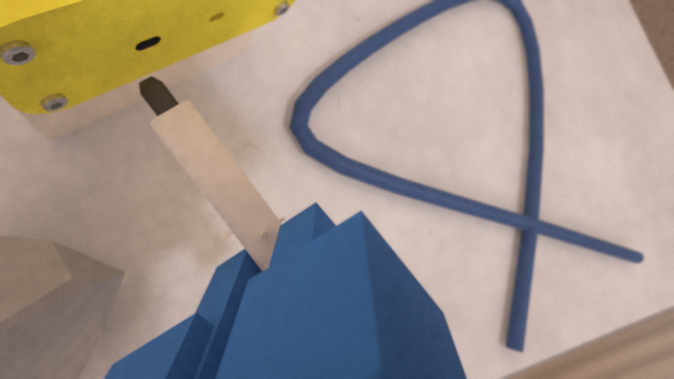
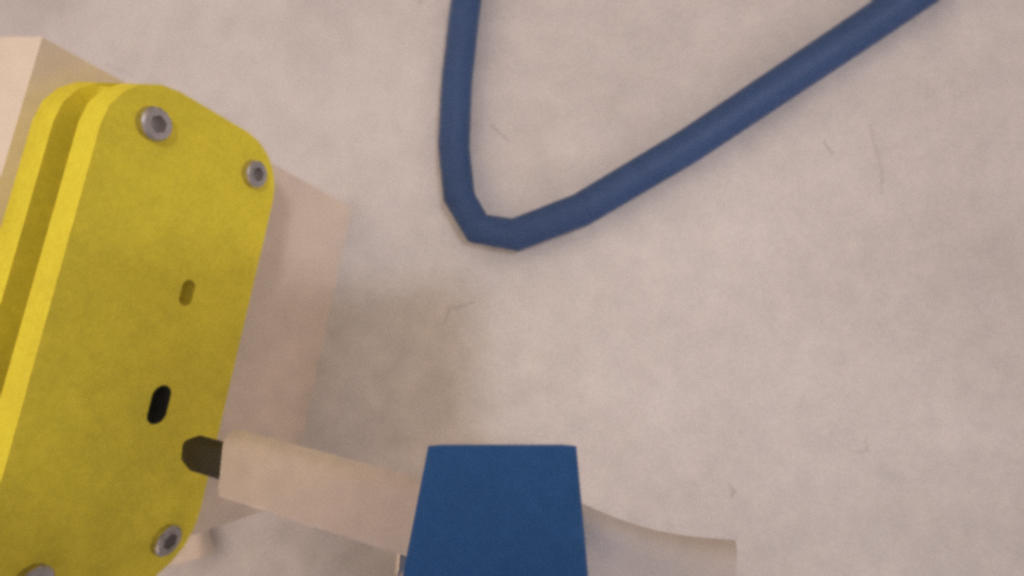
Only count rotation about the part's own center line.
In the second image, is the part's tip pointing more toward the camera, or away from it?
Away

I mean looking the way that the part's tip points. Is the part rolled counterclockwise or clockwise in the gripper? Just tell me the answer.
Clockwise

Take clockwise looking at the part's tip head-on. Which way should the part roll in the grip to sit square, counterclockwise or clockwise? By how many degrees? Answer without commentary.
Clockwise, 32 deg

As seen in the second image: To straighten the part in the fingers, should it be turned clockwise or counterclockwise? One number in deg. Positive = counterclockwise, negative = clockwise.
32
